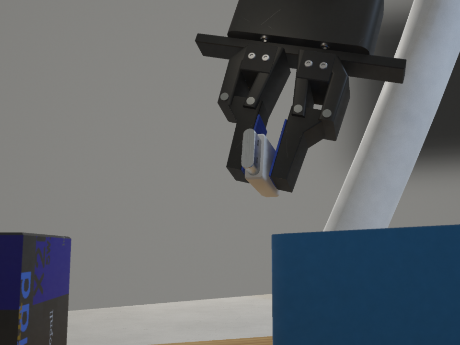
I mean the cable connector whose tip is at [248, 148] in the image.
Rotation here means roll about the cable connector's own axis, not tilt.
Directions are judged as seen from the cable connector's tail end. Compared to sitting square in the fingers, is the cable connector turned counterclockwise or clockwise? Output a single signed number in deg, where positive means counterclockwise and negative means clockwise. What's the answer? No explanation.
-13

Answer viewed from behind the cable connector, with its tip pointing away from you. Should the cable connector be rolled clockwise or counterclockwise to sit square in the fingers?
counterclockwise

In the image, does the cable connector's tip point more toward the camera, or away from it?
toward

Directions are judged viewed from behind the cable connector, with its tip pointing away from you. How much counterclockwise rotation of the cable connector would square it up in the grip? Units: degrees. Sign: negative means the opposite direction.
13

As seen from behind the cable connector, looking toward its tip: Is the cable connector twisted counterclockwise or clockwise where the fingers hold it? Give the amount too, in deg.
clockwise, 13°
